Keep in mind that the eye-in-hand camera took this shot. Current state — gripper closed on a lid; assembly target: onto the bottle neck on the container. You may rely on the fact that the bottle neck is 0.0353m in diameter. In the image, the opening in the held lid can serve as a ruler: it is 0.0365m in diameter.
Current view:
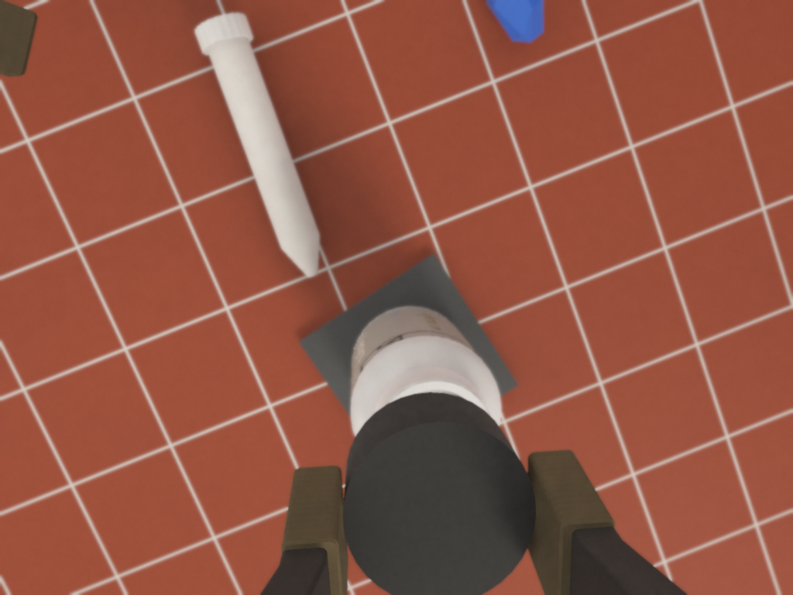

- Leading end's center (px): (429, 473)
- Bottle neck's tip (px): (435, 437)
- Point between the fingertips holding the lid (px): (436, 507)
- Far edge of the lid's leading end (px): (452, 548)
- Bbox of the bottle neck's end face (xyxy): [377, 381, 492, 492]
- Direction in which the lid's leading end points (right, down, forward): [-0.05, -0.14, 0.99]
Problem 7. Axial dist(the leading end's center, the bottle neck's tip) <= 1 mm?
No
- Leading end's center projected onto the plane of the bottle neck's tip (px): (415, 422)
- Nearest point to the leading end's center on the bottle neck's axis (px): (453, 492)
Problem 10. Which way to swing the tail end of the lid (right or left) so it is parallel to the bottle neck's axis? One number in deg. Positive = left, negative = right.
-0.7
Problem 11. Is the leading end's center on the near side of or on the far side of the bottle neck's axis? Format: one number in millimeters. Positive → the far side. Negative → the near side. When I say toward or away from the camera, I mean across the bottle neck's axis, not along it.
-6.3
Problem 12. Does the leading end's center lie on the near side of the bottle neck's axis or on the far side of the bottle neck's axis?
Near side
